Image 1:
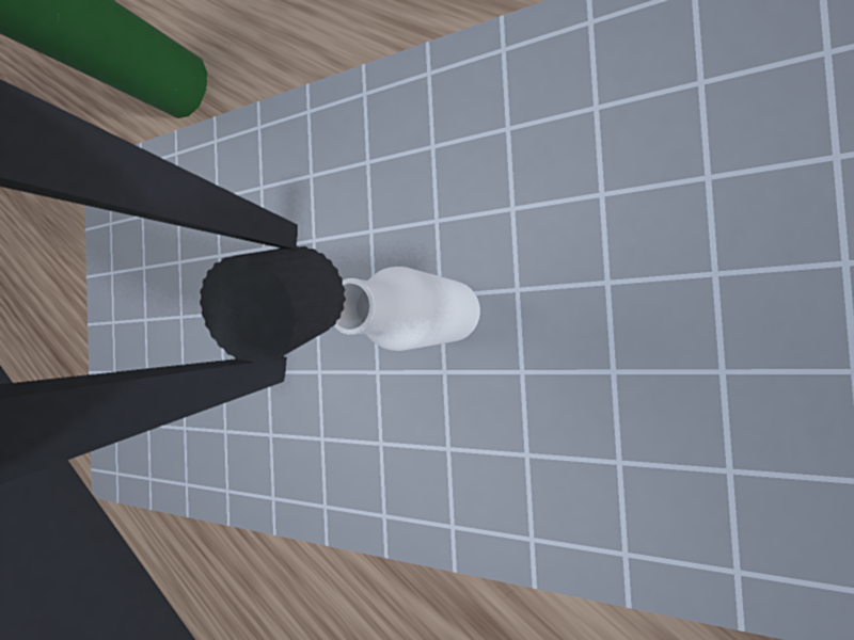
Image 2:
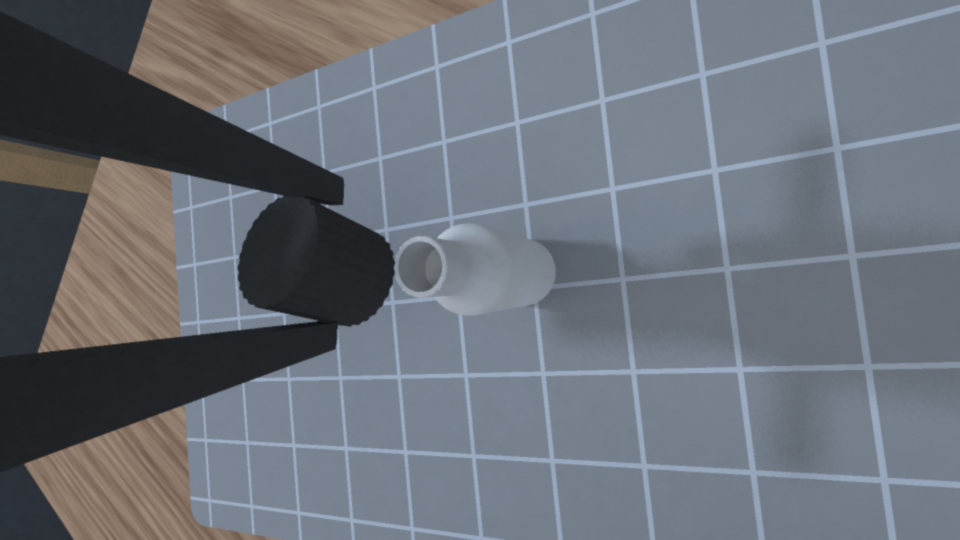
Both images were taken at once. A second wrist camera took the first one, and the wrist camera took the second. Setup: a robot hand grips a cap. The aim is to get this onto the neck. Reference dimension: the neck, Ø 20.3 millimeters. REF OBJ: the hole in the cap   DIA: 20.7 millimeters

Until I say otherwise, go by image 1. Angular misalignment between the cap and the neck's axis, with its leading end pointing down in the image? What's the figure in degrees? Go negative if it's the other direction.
-15
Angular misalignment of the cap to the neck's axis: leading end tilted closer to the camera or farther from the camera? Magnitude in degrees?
farther, 7°
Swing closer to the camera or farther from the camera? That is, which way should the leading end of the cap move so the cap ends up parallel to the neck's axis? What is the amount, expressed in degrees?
closer, 7°
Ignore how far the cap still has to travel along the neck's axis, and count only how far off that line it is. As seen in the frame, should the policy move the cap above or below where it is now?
Below
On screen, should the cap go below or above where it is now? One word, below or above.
below
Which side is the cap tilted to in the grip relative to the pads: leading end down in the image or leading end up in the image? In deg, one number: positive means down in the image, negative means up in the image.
-14
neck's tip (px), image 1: [349, 306]
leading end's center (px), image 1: [304, 291]
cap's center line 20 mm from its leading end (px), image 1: [258, 307]
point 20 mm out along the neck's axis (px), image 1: [313, 304]
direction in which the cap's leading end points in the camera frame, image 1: [0.28, -0.25, 0.93]
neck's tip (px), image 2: [419, 266]
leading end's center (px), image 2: [356, 277]
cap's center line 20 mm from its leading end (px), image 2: [292, 255]
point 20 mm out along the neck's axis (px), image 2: [382, 264]
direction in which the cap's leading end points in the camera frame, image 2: [0.48, 0.26, 0.84]
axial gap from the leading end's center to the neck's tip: 27.8 mm
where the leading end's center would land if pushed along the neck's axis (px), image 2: [412, 278]
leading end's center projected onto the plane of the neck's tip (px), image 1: [356, 296]
